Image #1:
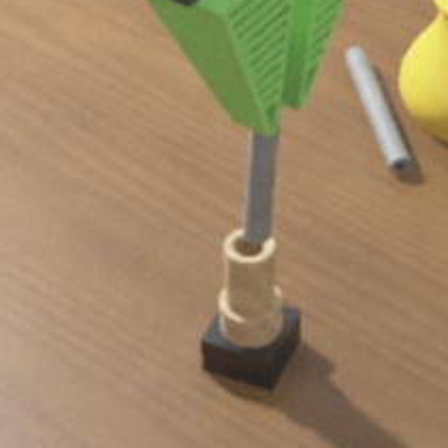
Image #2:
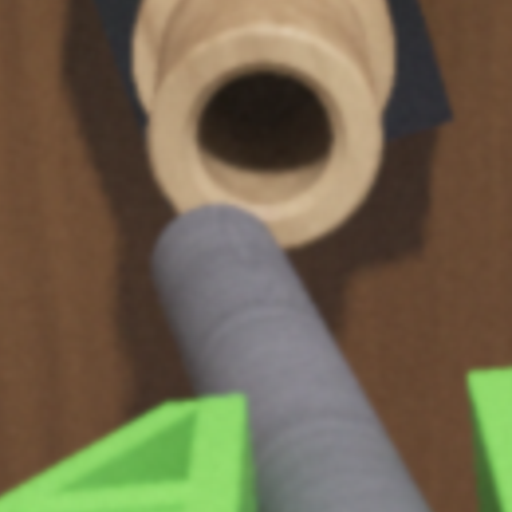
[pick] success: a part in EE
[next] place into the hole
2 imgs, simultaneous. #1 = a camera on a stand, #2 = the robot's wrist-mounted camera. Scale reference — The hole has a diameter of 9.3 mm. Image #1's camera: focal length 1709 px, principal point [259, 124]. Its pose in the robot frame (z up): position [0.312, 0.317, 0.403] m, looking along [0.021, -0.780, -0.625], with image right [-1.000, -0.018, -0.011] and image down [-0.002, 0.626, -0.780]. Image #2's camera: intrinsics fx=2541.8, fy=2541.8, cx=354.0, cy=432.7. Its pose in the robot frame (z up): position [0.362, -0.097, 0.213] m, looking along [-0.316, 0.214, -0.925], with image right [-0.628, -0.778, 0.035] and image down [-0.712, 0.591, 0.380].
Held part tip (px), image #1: [256, 236]
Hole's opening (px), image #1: [249, 245]
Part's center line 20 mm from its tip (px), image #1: [260, 179]
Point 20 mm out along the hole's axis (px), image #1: [248, 195]
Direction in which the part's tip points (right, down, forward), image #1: [-0.07, 0.86, 0.51]
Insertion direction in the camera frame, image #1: [0.01, 0.78, 0.63]
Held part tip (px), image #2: [216, 266]
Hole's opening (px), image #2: [264, 142]
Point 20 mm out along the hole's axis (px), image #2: [265, 234]
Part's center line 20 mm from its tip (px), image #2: [264, 366]
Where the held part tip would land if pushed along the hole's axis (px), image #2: [218, 223]
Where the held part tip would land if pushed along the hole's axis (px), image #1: [256, 258]

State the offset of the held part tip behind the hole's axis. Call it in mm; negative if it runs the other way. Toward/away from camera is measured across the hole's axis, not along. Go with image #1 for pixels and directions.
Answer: -6.1

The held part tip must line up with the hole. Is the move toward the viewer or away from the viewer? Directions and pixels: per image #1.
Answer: Away

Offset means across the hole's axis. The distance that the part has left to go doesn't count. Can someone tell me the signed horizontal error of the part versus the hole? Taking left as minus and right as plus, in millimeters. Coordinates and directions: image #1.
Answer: +2.2 mm

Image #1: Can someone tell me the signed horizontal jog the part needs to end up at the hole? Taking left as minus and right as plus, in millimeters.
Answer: -2.2 mm

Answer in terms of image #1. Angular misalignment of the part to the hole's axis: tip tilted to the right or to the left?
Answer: Left

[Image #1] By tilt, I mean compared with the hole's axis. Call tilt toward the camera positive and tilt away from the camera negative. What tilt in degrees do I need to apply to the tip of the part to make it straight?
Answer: -8°

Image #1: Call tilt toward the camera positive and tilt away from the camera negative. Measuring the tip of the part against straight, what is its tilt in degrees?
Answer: +8°

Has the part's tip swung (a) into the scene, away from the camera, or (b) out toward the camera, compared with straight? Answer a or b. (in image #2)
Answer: a

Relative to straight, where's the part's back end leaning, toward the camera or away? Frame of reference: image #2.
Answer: It's leaning toward the camera.
